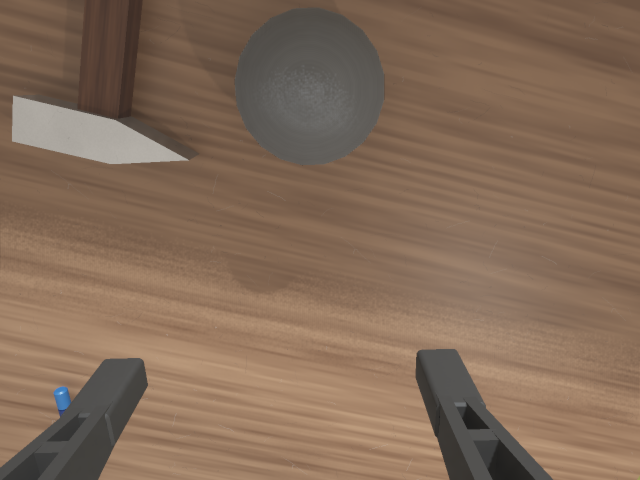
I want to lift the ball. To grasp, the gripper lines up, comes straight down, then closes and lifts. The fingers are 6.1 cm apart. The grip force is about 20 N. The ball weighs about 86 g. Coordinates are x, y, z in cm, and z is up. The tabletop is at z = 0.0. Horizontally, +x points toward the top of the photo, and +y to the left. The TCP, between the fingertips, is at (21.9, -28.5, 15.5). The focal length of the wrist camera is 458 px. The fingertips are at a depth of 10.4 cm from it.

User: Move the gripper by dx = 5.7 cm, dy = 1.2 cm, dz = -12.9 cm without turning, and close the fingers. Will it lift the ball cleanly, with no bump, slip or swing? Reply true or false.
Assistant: false
